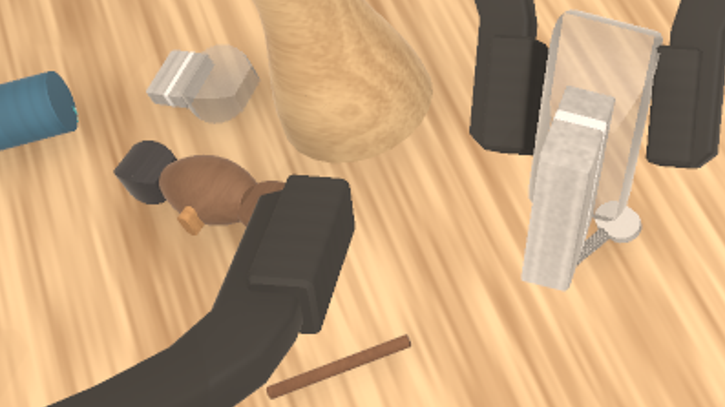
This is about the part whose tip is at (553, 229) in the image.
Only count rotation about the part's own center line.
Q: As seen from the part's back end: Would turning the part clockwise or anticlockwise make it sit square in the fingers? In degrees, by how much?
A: 16° clockwise
